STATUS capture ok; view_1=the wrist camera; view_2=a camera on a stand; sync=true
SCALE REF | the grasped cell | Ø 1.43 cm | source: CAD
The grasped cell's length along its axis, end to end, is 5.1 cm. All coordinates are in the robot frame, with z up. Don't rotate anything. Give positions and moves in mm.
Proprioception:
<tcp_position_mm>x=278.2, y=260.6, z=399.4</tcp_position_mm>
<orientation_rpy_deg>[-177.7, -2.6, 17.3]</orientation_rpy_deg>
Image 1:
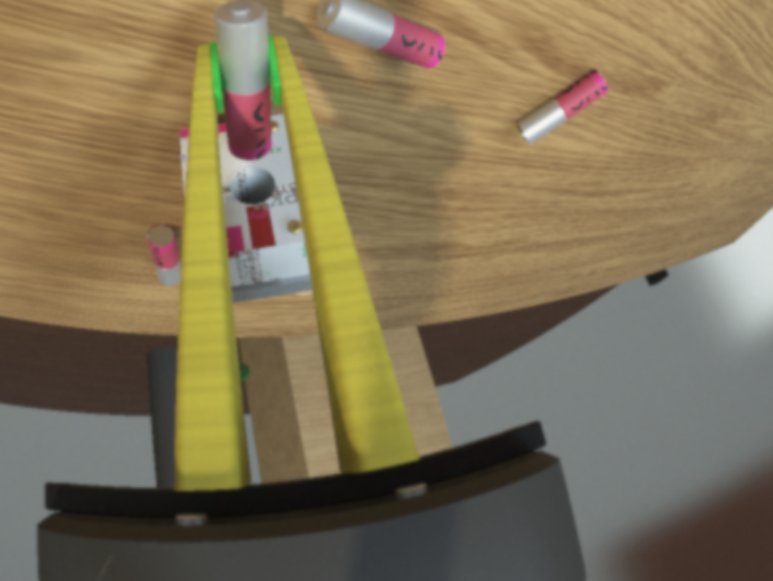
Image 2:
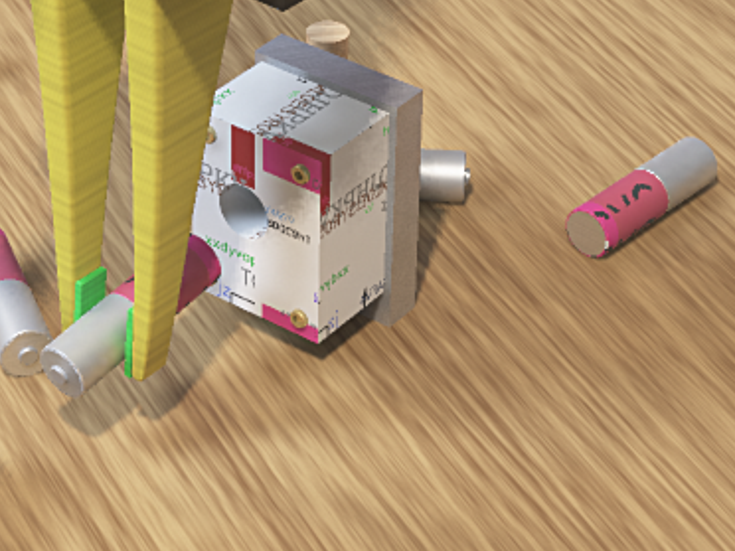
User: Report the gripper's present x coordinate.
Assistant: 278.2 mm
